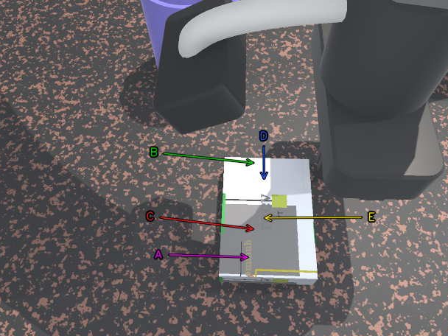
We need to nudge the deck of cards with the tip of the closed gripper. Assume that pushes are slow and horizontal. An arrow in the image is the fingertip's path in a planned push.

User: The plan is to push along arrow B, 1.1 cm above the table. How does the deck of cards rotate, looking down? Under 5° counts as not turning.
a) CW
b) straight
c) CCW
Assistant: a
